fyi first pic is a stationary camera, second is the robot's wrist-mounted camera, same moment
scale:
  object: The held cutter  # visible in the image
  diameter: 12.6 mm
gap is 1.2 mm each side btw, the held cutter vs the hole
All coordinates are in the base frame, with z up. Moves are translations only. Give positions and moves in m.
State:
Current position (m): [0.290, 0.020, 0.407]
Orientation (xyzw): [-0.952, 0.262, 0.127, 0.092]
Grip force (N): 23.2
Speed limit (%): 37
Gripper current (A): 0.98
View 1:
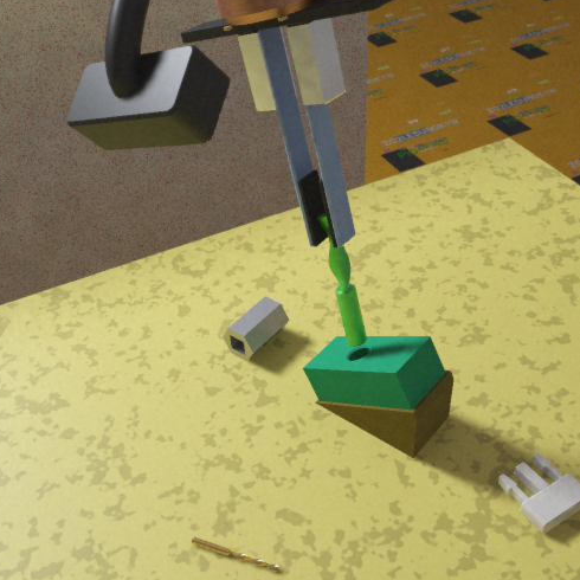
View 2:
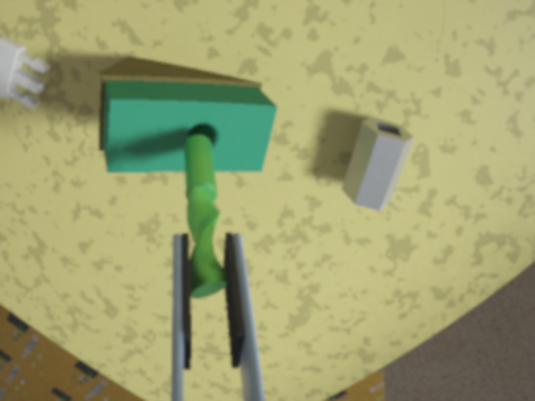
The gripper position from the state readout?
[0.290, 0.020, 0.407]
